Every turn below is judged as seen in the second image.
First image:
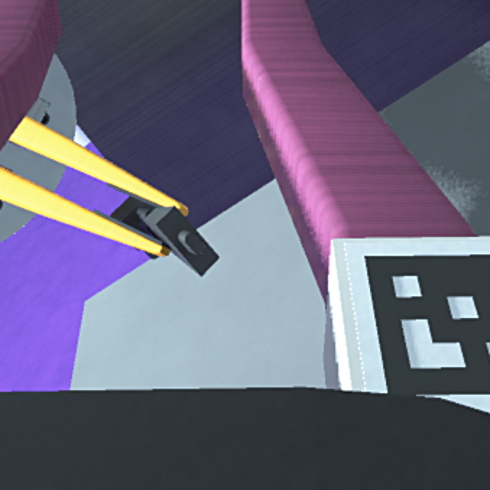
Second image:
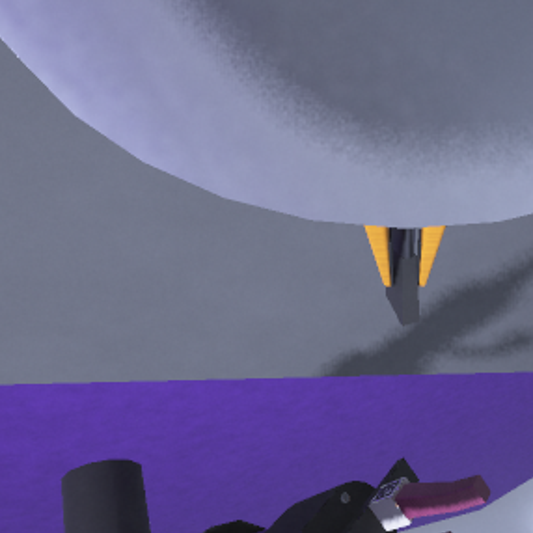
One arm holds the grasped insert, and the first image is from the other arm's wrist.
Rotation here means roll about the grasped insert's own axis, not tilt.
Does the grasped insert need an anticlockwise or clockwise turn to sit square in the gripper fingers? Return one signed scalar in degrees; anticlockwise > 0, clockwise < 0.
-21
